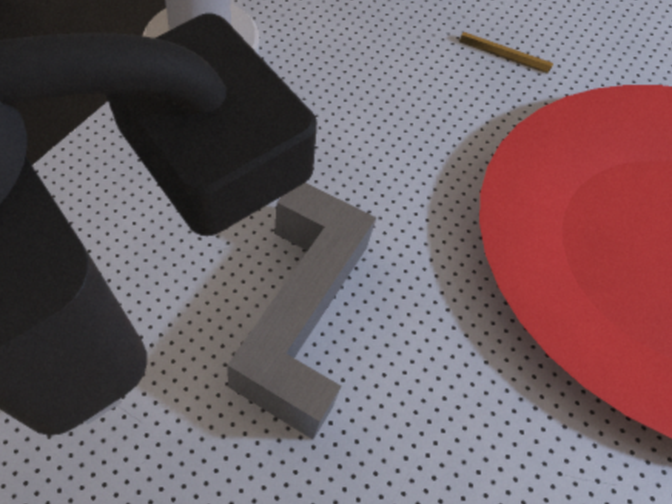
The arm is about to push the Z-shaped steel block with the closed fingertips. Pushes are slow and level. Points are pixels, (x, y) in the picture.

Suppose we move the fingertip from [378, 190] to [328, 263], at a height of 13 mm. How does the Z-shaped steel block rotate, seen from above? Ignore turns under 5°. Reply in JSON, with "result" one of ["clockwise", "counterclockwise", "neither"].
{"result": "neither"}
